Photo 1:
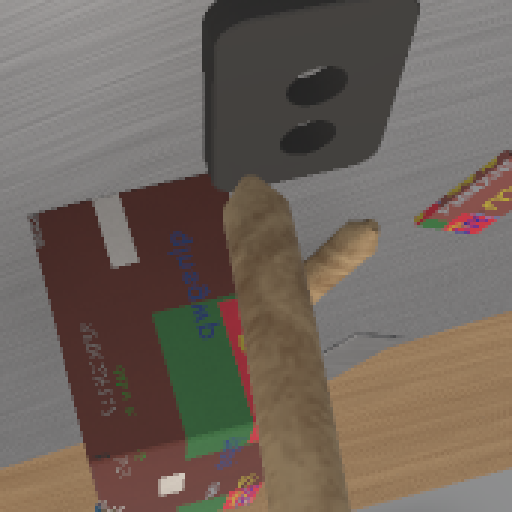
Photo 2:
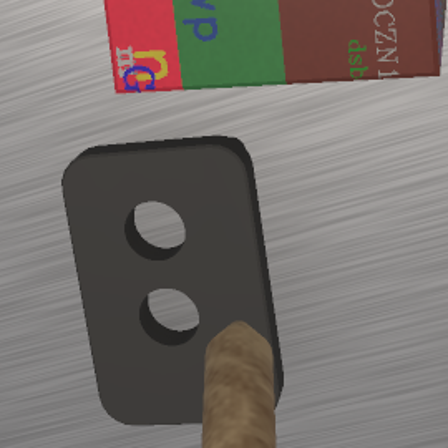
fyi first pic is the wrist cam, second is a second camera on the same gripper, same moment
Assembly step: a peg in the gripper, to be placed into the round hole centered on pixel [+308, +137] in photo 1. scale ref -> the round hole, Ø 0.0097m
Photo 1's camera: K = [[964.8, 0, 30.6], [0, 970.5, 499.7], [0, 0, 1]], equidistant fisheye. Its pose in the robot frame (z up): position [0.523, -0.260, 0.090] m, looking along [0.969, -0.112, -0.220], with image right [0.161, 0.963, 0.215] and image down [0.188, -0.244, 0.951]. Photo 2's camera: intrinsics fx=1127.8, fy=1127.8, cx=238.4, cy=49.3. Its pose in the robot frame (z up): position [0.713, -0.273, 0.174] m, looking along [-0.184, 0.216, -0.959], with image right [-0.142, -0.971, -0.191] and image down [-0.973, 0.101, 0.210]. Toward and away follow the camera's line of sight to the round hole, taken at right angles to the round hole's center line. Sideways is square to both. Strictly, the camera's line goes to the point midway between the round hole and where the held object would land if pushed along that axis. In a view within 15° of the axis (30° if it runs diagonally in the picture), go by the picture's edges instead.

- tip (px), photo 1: (250, 182)
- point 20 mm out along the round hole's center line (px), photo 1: (350, 247)
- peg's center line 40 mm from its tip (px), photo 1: (297, 432)
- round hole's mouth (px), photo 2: (154, 231)
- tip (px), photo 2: (238, 329)
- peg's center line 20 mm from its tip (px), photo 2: (238, 430)
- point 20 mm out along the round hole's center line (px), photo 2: (116, 284)
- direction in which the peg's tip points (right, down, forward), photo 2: [0.00, -0.42, 0.91]
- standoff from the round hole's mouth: 12 mm
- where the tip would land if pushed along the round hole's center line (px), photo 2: (253, 295)
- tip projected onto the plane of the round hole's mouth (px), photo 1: (225, 116)
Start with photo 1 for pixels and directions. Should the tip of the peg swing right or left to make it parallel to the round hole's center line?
left
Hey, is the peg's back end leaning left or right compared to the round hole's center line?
left
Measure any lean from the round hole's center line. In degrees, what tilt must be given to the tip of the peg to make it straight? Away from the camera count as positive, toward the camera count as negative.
-16°
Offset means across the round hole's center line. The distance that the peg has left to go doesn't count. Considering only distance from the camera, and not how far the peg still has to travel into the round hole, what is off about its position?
It is too close to the camera
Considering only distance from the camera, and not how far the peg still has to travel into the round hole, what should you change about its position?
Move it farther from the camera
